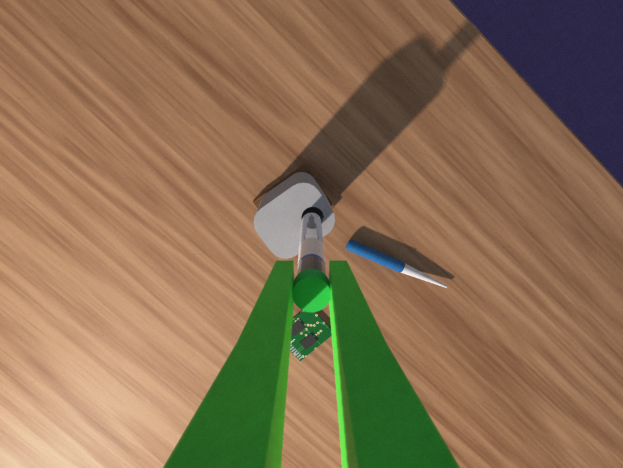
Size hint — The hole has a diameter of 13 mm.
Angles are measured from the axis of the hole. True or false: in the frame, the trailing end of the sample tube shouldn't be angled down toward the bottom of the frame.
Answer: True
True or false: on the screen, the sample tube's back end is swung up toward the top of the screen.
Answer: False
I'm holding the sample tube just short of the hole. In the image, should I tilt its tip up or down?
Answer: Down
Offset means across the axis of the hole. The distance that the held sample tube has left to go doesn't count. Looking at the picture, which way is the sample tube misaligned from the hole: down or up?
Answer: Down
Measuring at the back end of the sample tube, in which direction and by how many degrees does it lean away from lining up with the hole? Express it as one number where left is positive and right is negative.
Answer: +2.5°
